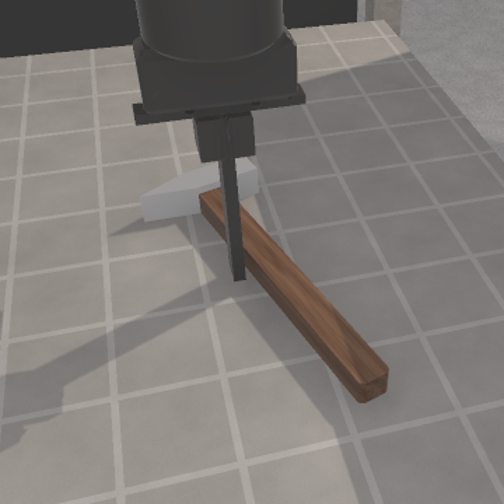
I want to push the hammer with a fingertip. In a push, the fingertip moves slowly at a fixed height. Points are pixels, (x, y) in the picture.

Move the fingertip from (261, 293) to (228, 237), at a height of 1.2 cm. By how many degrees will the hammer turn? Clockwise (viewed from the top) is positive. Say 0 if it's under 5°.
0
